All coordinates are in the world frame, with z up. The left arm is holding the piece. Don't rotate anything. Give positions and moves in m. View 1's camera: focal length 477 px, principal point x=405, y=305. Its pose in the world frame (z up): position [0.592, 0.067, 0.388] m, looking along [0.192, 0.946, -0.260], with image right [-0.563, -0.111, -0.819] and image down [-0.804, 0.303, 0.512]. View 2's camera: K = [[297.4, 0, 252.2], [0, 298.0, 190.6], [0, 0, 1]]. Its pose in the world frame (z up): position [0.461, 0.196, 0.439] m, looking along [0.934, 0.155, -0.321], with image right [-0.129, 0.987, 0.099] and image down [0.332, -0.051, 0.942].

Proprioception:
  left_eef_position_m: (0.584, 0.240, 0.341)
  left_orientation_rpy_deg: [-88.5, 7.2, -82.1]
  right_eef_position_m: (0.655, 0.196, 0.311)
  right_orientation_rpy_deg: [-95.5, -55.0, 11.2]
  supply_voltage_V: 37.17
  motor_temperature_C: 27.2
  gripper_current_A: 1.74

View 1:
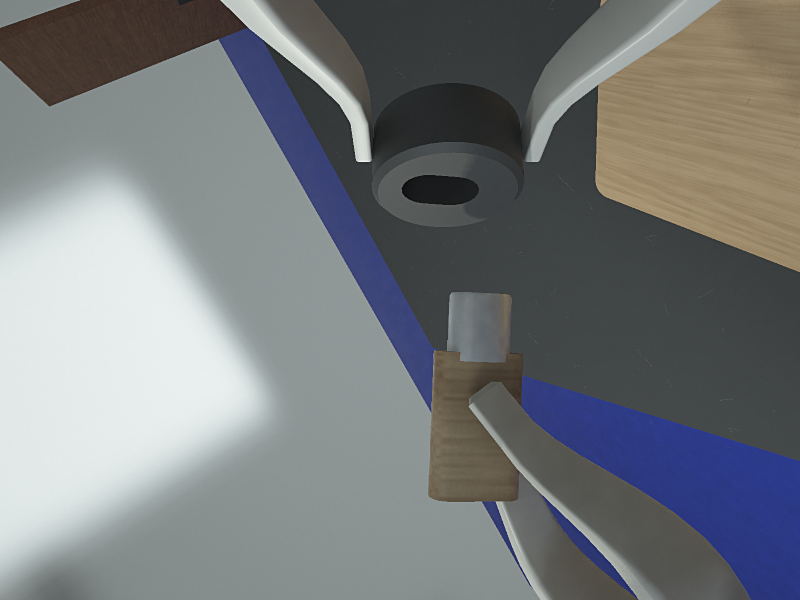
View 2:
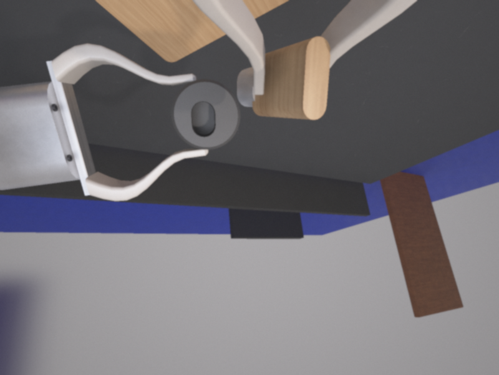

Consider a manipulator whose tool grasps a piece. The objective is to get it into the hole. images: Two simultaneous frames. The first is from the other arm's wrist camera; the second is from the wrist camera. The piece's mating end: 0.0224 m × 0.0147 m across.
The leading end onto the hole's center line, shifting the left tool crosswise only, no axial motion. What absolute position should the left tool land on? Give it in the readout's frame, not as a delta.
(0.595, 0.212, 0.357)
